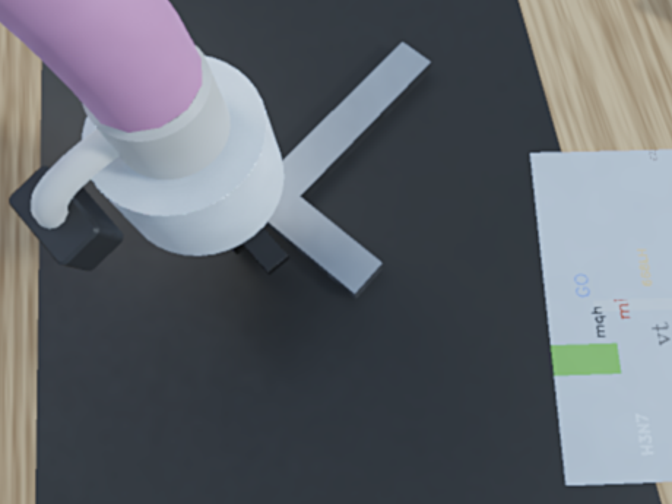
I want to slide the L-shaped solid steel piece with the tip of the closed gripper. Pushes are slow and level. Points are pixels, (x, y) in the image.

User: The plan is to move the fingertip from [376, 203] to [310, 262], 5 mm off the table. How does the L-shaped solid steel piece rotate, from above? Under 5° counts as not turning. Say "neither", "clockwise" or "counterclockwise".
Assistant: clockwise
